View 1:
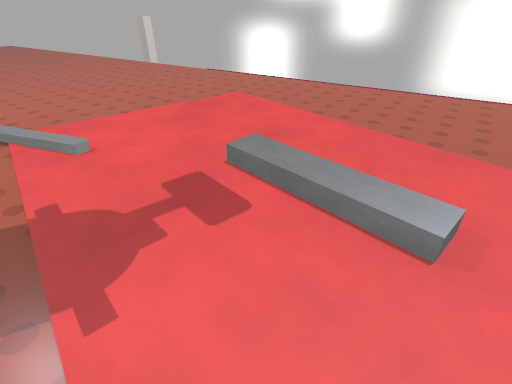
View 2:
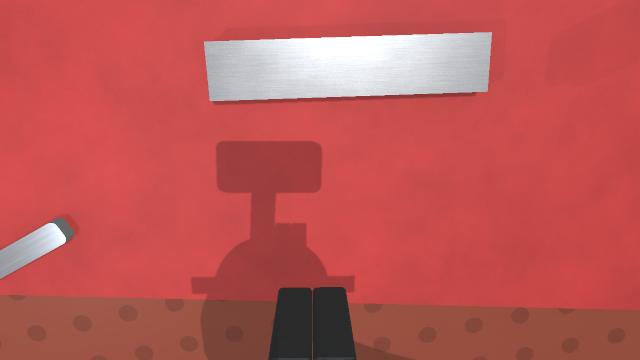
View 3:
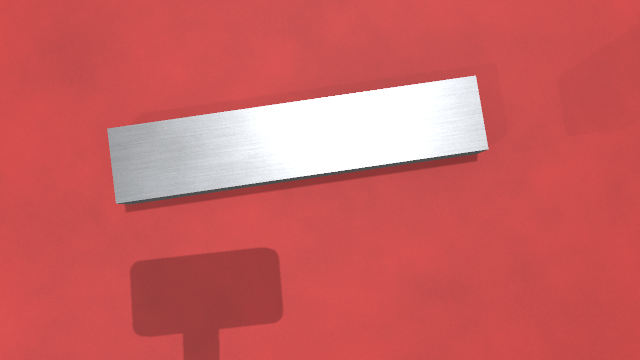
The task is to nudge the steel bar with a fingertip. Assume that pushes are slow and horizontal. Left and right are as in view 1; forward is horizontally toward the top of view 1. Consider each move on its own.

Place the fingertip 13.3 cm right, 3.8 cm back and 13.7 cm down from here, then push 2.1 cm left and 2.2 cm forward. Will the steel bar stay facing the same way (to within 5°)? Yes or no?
Yes

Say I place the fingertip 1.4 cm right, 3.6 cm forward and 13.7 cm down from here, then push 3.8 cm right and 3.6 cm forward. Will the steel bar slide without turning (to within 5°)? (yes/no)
no

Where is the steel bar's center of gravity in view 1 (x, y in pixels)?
[319, 180]

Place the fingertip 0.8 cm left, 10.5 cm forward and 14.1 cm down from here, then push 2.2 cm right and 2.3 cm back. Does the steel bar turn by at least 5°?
No

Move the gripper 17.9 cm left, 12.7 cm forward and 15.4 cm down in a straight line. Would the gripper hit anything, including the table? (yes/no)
yes

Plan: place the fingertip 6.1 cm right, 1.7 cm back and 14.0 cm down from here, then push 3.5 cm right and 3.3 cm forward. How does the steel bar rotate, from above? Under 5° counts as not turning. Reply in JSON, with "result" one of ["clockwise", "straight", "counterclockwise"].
{"result": "counterclockwise"}

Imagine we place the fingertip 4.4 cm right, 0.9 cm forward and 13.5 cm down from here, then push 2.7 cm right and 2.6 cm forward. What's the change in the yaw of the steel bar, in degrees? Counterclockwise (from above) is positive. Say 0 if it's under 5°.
0

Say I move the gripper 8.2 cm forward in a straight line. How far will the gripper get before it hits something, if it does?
All the way

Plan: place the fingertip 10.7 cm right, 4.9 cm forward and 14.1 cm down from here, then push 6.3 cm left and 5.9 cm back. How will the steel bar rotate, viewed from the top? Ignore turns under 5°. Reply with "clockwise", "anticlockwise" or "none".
clockwise

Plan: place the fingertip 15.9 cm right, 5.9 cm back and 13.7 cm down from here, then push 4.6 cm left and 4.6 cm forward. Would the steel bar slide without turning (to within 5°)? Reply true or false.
true
